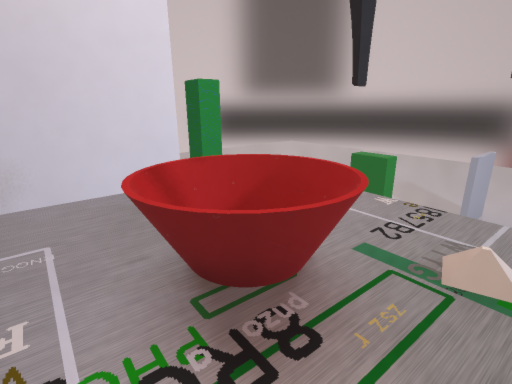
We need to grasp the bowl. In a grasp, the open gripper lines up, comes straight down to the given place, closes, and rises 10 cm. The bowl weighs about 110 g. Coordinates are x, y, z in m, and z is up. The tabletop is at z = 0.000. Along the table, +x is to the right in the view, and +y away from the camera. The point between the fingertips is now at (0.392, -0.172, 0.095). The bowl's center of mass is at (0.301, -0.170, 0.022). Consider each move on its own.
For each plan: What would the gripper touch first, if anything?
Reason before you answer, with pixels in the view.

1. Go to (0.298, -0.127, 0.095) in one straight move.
Path of the gripper's tip: (425, 82) to (242, 88)
Height above the table: 0.095 m to 0.095 m
Nothing is in the way.
Answer: Nothing

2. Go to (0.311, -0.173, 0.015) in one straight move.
Path of the gripper's tip: (425, 82) to (263, 231)
Height above the table: 0.095 m to 0.015 m
After 0.078 m, a finger hits the bowl at (365, 186).
Answer: The bowl

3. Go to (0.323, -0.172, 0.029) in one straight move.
Path of the gripper's tip: (425, 82) to (284, 208)
Height above the table: 0.095 m to 0.029 m
After 0.076 m, a finger hits the bowl at (365, 185).
Answer: The bowl
